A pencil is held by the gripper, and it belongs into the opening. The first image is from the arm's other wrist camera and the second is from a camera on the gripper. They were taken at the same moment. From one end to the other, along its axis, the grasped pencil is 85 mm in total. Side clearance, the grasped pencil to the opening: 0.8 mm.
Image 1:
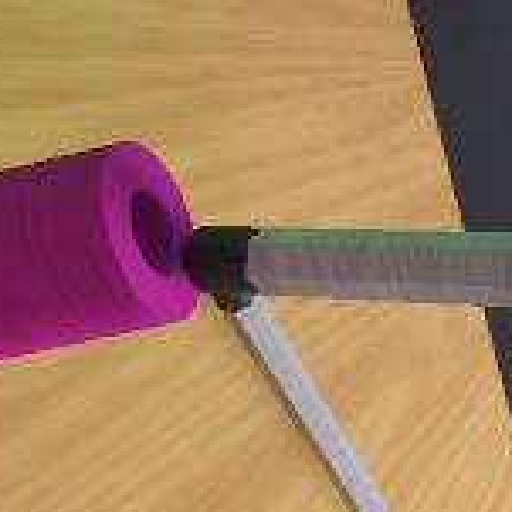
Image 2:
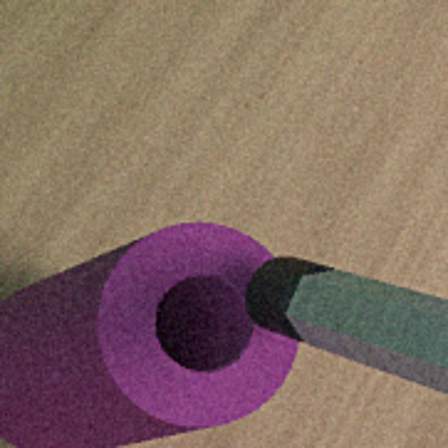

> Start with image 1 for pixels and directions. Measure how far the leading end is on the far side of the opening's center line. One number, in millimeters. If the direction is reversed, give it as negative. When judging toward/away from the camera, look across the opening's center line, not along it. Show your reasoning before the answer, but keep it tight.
Image 1: leading end at (198, 258), opening at (155, 232)
Image 2: leading end at (276, 291), opening at (204, 322)
Let g be the gap along the axis, d the offset away from image 1's camera, and s the offset downward in image 1
s ≈ 3.7 mm
In image 1 it looks 3.6 mm out along the axis: 0.9 g + 0.43 d - 0.01 s = 3.6
In image 2 it looks -0.8 mm across the axis (down is positive): -0.6 d + 0.8 s = -0.8
Solving: g = 1.0 mm, d = 6.3 mm
So: 6.3
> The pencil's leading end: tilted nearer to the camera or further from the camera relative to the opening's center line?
Further
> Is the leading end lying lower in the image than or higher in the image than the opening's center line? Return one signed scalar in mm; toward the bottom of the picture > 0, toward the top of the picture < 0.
3.7
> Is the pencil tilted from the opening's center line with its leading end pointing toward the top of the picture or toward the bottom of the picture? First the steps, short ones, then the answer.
Leading end at (198, 258)
30 mm back along its center line: (445, 267)
If it were straight, that would be at (459, 201)
The difference has a component of 59.2 px toward the bottom of the picture
At about 9.68 px/mm, that's 59.2 / 9.68 = 6.1 mm
Its back end leans asin(6.1 / 30) = 12° that way, so its leading end points toward the top of the picture
So: Up
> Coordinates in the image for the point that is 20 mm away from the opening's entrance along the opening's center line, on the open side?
(335, 191)
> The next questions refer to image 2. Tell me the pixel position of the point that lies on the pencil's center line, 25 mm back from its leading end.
(423, 338)
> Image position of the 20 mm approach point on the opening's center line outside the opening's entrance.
(315, 287)
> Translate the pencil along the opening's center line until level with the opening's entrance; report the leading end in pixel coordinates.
(271, 293)
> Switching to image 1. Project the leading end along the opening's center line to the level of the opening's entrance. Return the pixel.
(190, 260)
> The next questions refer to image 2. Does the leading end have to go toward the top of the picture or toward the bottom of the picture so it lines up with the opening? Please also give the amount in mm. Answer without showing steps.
Down, 0.7 mm
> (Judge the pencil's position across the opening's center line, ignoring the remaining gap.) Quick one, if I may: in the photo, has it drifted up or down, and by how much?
Up, 0.7 mm
